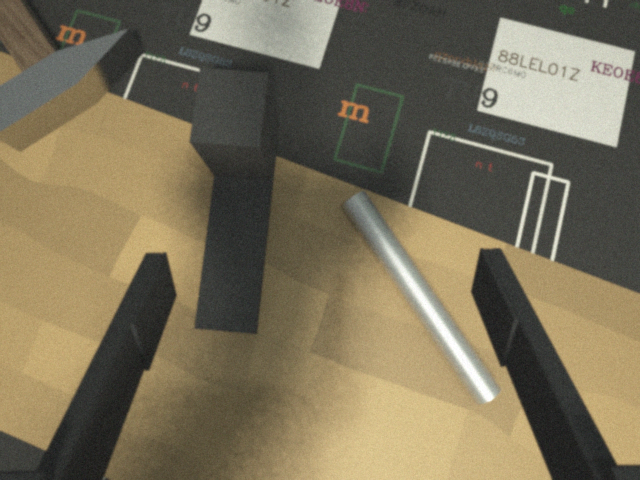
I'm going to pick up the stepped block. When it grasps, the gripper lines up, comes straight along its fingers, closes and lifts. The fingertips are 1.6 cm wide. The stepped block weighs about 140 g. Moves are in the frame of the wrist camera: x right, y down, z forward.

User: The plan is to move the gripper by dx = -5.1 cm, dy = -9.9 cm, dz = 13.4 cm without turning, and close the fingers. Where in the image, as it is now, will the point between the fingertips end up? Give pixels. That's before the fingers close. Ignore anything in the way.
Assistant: (229, 78)

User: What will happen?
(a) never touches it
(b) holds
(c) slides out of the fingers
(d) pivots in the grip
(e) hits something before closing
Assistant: b

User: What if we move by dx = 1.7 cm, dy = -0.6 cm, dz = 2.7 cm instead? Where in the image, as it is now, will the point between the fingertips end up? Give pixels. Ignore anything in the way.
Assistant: (375, 248)

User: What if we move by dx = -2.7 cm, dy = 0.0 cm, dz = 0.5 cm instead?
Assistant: (228, 271)

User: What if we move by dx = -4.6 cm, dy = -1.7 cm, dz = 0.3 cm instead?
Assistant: (159, 210)

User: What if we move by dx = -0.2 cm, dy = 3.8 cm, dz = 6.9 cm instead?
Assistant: (316, 350)
